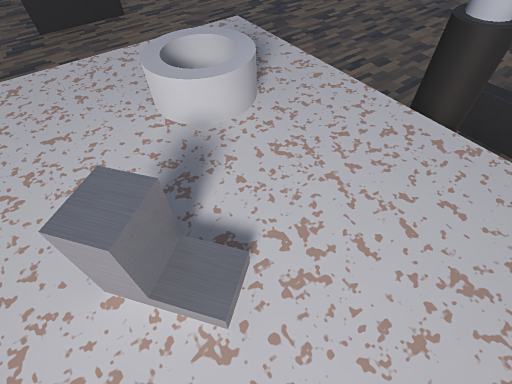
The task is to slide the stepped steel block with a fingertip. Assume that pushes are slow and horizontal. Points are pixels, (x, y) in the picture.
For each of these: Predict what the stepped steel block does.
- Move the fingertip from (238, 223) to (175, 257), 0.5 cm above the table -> It slides, and turns clockwise by about 20° (seen from above).
